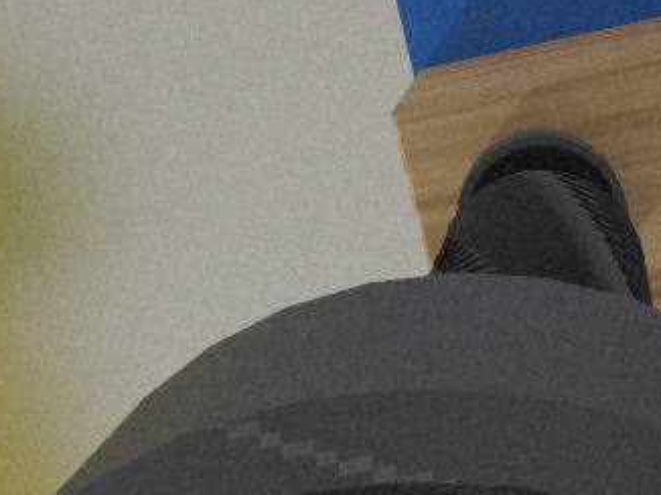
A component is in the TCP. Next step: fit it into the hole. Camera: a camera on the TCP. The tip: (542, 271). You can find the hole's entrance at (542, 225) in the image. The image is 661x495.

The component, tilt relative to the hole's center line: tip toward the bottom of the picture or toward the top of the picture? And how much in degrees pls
0.8° up
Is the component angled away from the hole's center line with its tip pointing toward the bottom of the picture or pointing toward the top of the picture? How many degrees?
0.8° up
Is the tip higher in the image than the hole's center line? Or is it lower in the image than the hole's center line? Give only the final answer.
higher
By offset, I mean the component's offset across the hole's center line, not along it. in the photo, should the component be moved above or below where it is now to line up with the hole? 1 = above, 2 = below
2
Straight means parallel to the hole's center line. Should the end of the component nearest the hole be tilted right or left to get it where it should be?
left
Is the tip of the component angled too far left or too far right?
Too far right
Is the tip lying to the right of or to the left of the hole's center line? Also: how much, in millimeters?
1 mm left
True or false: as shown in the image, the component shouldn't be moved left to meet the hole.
True
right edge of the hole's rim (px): (620, 224)
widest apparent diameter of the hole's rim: 157 px
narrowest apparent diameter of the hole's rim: 154 px
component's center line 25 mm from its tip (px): (534, 337)
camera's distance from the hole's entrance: 20.9 cm
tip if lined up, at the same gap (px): (558, 337)
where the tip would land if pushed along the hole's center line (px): (531, 177)
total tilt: 3.1°
